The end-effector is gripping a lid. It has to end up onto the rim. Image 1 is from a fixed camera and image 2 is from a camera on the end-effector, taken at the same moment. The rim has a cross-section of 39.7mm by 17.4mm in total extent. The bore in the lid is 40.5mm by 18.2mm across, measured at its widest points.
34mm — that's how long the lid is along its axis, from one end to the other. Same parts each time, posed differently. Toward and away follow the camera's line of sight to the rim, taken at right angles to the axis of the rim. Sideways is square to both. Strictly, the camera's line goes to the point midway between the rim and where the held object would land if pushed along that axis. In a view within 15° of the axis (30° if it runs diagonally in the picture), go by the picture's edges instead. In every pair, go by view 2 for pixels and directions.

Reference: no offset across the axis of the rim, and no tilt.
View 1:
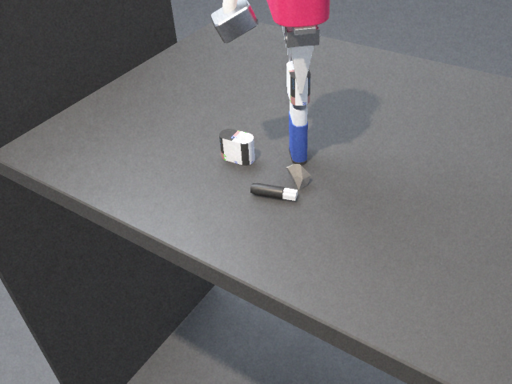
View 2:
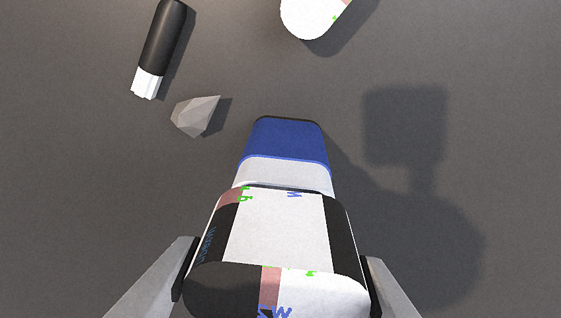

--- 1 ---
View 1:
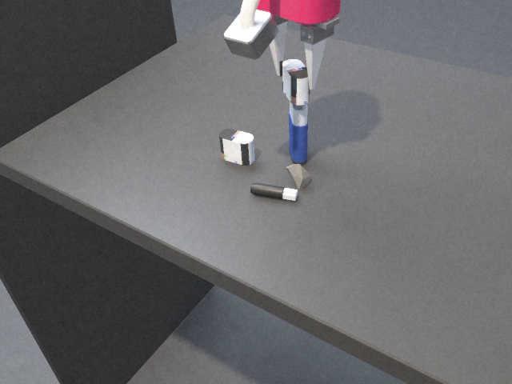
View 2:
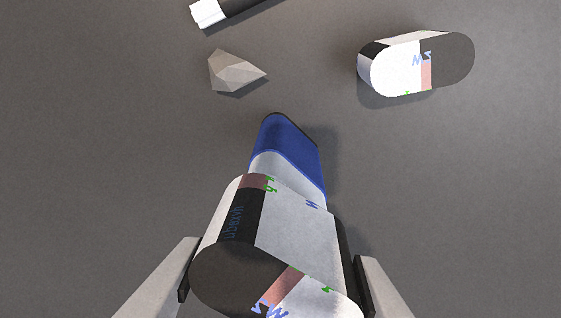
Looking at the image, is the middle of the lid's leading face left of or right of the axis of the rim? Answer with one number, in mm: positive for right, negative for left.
-1
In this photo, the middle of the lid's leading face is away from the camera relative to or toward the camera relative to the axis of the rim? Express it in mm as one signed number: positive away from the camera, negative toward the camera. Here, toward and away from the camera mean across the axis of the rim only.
-5
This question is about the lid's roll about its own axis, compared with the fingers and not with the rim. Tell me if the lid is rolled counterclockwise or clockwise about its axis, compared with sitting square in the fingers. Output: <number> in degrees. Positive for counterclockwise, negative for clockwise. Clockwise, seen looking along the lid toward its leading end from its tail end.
-26.9
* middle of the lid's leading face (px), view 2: (284, 219)
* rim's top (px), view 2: (286, 212)
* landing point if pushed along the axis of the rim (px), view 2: (285, 200)
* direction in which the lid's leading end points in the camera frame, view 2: [0.07, -0.38, 0.92]
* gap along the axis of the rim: 12 mm

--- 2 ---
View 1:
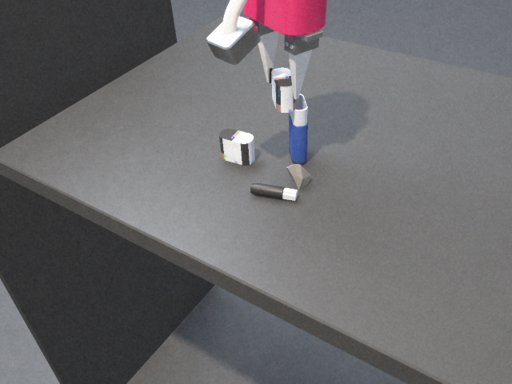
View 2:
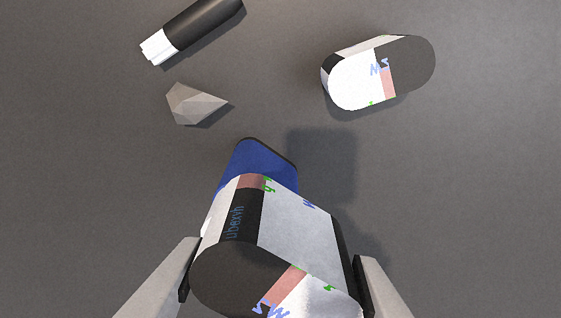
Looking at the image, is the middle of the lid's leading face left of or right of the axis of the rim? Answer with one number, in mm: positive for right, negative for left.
9
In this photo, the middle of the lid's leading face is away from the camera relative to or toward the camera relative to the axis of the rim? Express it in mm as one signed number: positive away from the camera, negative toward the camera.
-15
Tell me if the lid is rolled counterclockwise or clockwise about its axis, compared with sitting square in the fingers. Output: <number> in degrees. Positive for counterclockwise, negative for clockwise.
-27.8
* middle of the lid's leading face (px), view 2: (281, 220)
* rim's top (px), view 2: (251, 251)
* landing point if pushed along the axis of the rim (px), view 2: (281, 219)
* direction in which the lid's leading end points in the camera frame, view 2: [0.03, -0.38, 0.93]
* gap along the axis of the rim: 0 mm

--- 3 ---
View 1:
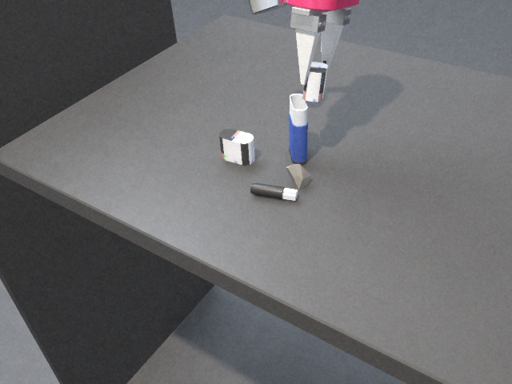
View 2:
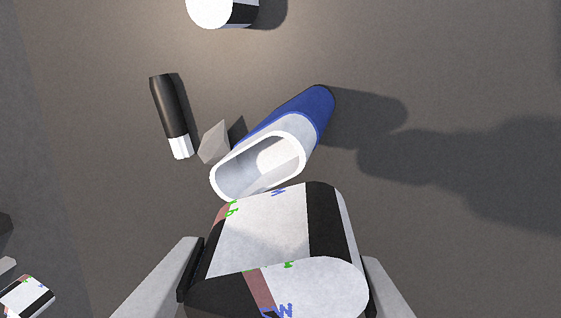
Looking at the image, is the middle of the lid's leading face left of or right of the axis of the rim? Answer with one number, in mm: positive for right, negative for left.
16
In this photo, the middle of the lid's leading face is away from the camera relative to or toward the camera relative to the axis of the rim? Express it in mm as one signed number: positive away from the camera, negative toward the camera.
7
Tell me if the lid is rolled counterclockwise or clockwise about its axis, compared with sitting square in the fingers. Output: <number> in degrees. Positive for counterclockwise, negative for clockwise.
23.2
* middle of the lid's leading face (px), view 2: (279, 218)
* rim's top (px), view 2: (254, 169)
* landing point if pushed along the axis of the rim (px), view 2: (284, 209)
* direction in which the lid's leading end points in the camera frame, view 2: [0.05, -0.40, 0.91]
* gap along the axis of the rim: 6 mm
